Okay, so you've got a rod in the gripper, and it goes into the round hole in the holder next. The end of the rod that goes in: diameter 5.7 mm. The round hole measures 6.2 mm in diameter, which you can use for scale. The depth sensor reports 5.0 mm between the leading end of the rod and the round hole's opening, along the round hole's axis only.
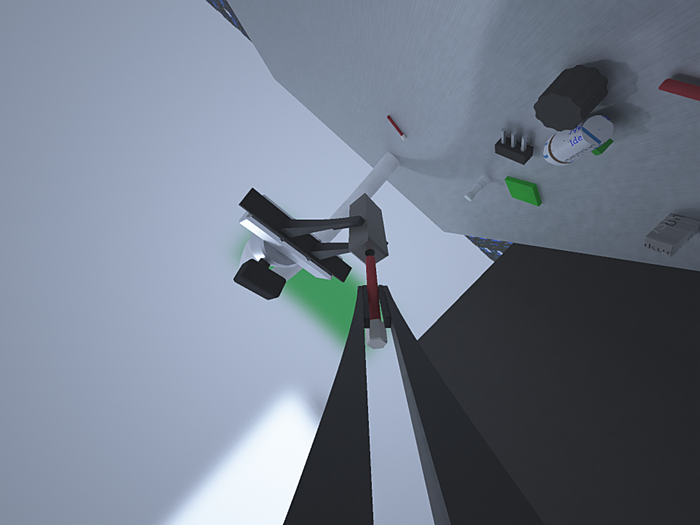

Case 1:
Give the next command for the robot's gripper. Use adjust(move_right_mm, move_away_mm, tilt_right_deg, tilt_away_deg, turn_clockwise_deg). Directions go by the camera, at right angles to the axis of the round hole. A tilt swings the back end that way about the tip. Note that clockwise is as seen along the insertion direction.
adjust(0.0, 0.0, 0, 0, 0)
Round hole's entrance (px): (369, 253)
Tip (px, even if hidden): (370, 258)
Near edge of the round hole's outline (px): (369, 249)
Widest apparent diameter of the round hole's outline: 10 px
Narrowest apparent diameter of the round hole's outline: 8 px
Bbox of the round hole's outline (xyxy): [364, 249, 375, 257]
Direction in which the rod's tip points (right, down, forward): [0.01, -0.65, 0.76]
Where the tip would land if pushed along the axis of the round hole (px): (369, 253)
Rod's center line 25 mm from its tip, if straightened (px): (372, 290)
